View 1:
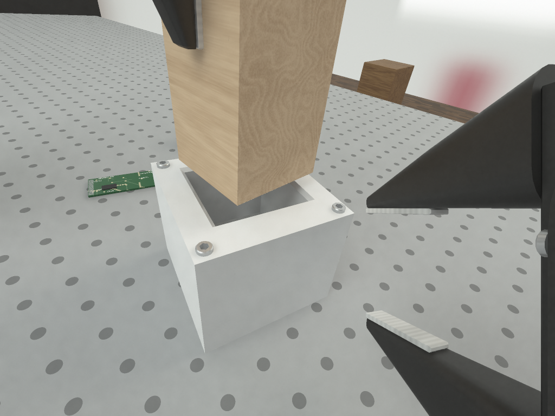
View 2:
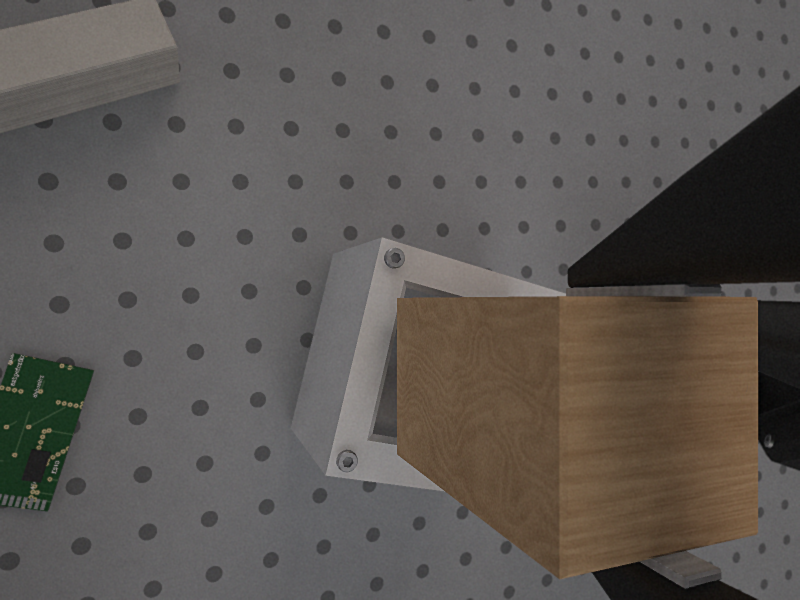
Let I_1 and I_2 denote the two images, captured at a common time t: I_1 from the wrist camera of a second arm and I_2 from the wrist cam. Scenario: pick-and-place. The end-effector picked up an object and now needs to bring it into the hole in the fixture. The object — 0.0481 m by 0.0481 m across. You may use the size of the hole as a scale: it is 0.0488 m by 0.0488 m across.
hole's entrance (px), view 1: [244, 183]
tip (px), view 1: [246, 167]
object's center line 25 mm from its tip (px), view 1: [248, 119]
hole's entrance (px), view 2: [457, 374]
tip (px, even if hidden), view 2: [464, 371]
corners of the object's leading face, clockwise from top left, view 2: [398, 301], [525, 300], [525, 436], [398, 449]
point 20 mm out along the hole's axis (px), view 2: [487, 383]
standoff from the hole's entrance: 8 mm
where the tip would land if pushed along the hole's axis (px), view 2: [453, 368]
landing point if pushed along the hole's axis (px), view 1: [246, 181]

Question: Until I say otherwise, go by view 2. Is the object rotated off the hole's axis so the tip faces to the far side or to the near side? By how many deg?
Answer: 0°

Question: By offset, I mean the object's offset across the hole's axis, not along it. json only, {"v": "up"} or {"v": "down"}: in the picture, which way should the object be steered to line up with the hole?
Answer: {"v": "down"}

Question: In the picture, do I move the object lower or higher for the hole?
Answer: Move it lower in the picture.

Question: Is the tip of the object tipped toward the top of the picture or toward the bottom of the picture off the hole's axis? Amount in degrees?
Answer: 0°

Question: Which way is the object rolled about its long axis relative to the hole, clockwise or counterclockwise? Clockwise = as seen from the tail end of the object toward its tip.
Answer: counterclockwise

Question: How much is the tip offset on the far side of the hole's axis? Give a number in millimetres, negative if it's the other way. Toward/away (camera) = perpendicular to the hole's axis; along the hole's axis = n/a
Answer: -2

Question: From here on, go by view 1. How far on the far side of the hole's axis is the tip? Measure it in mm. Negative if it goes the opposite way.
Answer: +2
